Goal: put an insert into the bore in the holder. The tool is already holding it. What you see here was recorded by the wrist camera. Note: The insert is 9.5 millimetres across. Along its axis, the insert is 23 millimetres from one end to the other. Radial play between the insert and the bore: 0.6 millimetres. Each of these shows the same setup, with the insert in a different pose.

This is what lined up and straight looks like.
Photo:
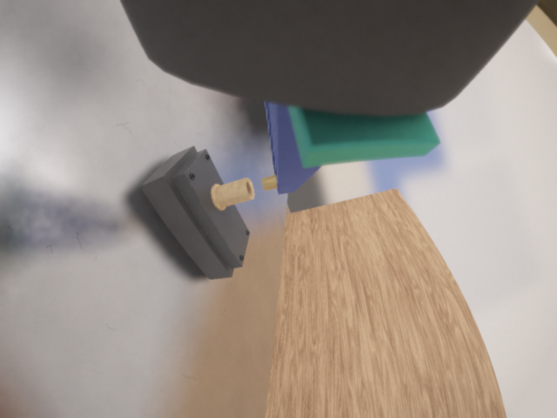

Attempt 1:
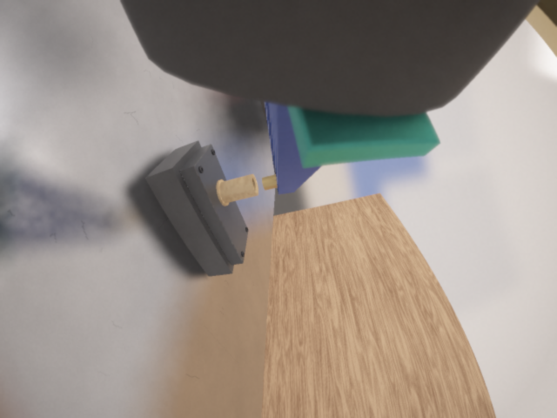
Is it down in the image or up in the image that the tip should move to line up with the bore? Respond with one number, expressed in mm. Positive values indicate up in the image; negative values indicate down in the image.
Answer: 0.9

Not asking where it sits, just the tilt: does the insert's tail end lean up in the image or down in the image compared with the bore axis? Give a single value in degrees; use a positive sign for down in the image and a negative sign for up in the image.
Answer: -0.1
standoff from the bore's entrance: 7.5 mm

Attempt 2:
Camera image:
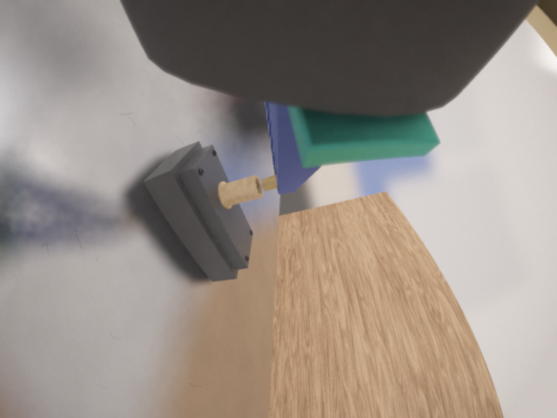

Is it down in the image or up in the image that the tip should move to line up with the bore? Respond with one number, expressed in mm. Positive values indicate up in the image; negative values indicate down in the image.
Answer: 0.0

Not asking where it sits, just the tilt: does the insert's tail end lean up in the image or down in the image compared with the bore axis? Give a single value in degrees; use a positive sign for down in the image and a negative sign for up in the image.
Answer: -2.3
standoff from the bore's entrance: 3.1 mm

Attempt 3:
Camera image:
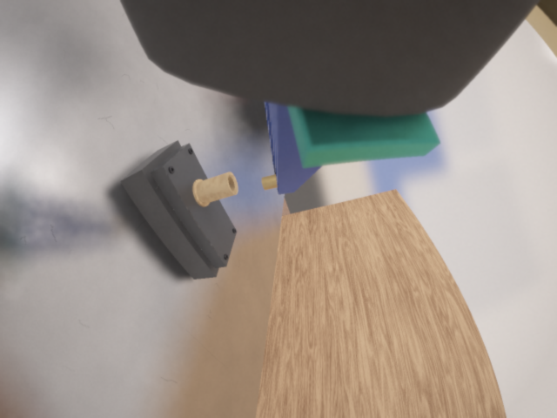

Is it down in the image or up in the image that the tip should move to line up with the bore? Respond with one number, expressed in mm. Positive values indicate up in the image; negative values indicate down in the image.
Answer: 6.4

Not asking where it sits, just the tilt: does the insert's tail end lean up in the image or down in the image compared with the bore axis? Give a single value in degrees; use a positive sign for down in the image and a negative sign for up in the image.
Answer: 2.3
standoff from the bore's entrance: 18.4 mm

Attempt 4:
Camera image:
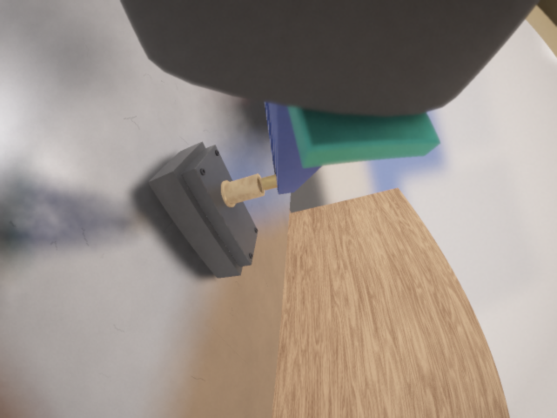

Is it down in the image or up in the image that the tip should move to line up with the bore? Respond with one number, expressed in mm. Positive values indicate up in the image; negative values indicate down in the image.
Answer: 0.0

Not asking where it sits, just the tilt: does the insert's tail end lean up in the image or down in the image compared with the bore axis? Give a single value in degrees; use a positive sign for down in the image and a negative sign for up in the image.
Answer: 1.6
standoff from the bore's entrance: 2.6 mm

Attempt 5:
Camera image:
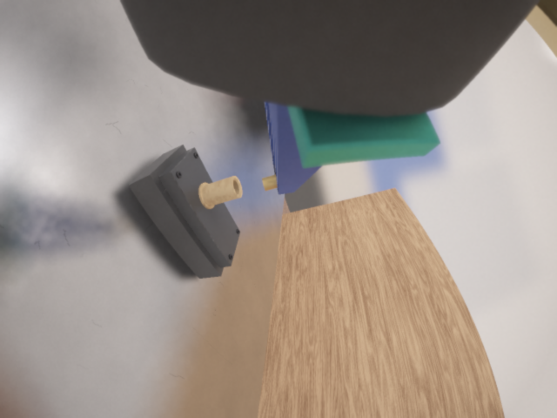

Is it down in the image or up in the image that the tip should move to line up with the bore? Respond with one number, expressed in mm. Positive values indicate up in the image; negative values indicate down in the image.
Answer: 3.7
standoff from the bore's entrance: 19.3 mm

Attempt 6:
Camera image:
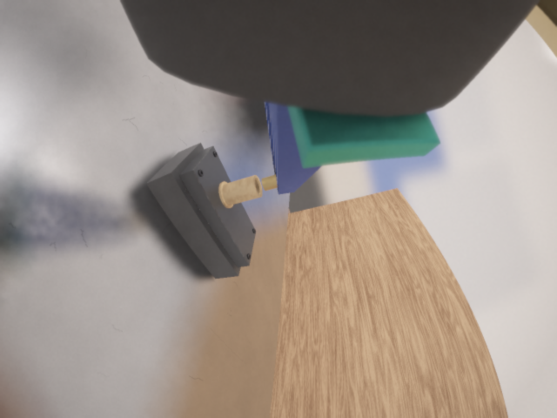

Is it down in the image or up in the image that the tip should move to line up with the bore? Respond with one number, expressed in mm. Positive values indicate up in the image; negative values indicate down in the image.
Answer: 0.0

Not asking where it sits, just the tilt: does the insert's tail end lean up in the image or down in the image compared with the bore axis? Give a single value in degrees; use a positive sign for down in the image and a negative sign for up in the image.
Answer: -0.1
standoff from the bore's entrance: 4.5 mm
